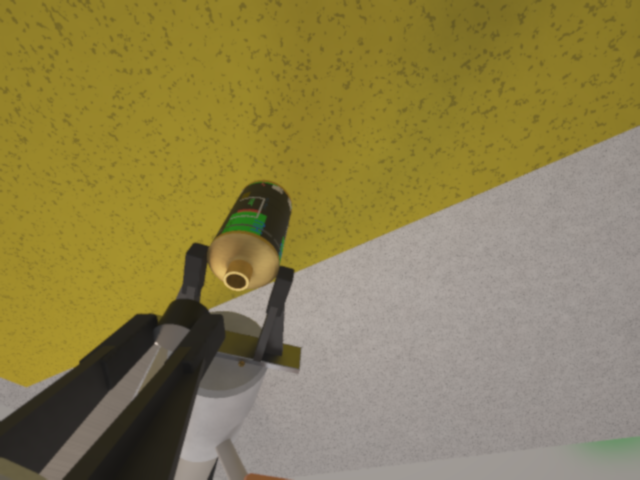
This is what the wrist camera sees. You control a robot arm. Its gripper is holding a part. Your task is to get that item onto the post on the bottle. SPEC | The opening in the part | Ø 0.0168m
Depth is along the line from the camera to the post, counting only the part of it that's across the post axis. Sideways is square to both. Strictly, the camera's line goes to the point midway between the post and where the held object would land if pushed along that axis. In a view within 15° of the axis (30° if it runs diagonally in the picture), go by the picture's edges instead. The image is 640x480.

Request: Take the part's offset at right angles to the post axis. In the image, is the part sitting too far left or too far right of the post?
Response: Left
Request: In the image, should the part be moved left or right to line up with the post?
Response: Right
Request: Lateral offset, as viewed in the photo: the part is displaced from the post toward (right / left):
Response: Left
